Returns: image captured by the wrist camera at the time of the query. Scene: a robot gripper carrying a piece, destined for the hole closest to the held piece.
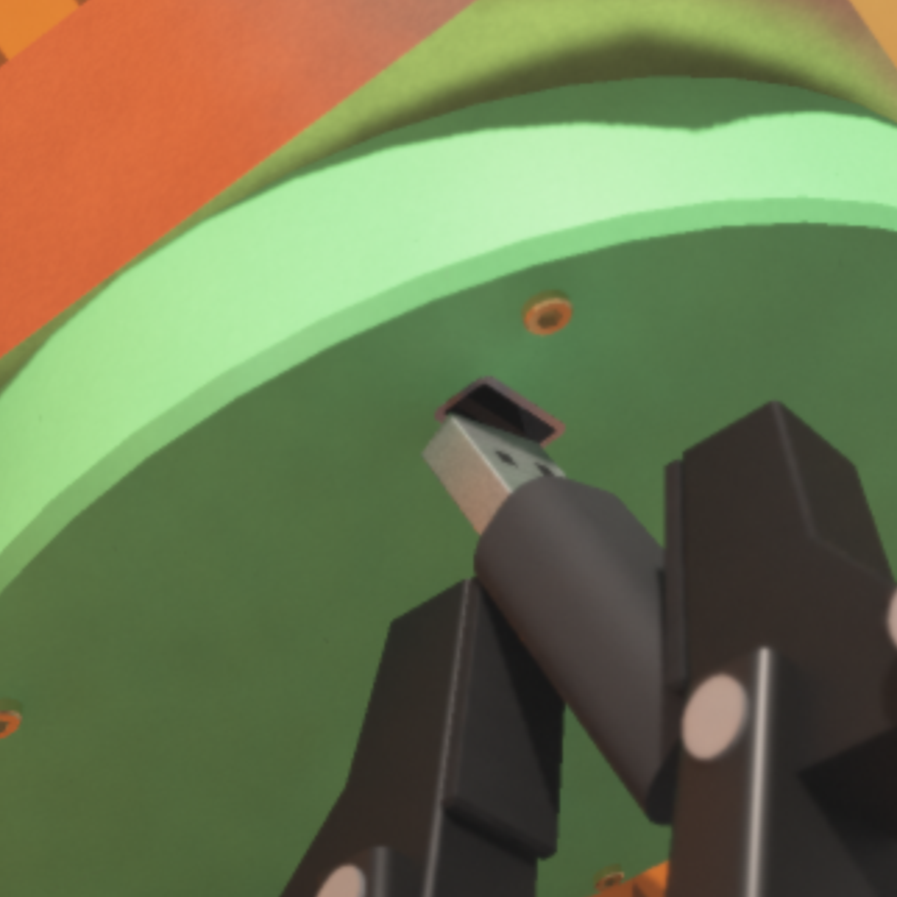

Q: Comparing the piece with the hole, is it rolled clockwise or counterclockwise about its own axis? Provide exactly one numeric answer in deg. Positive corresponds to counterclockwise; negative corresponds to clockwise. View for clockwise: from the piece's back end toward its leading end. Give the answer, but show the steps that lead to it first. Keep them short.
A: Across its leading end, its midline runs from (466, 469) to (495, 426)
Matched to the hole, that would run from (463, 468) to (497, 428)
So it's rolled about 9° counterclockwise
Answer: 9

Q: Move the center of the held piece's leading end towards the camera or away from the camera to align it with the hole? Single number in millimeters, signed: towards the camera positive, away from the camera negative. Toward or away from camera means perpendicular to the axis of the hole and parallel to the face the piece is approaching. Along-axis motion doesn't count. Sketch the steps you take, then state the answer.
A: Leading end at (480, 448), hole at (501, 421)
Gap along the axis ≈ 3.3 mm
Pushed straight in, it lands at (472, 418)
Its miss has a component of 13.3 px towards the camera
Scale that way ≈ 6.5 px/mm
Offset = 13.3 / 6.5 = 2.0 mm
Answer: -2.0

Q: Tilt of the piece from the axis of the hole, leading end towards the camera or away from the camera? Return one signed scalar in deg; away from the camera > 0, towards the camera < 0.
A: 9

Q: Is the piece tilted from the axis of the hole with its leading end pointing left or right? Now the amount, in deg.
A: 16 degrees left

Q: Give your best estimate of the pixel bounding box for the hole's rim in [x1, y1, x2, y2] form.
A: [441, 381, 558, 458]

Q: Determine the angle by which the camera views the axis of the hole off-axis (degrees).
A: 54

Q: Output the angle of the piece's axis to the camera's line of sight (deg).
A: 48

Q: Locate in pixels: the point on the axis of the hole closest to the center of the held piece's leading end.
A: (510, 450)

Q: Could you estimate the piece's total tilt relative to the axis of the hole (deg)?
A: 18
